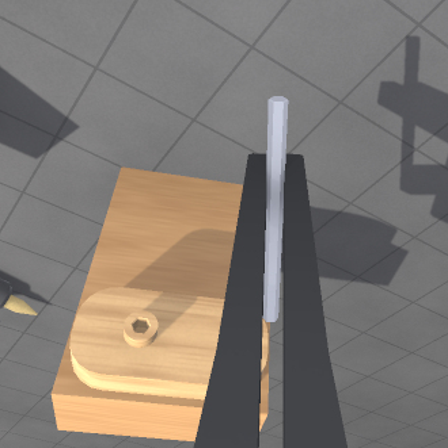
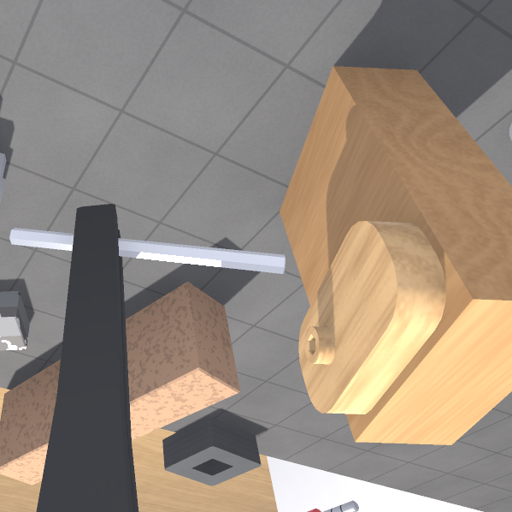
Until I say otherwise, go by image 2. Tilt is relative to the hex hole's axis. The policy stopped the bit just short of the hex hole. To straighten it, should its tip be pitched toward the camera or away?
Its tip should be pitched away from the camera.

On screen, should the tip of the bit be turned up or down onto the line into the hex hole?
up

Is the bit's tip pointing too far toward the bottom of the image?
Yes

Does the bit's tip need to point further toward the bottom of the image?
No

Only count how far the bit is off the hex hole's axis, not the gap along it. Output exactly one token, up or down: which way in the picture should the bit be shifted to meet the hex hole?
down

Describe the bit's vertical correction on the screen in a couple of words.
Move it down

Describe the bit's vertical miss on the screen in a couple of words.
Too far up

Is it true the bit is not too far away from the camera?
Yes

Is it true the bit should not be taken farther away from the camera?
No

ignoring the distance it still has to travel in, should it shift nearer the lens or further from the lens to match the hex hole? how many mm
further from the lens, 24.9 mm
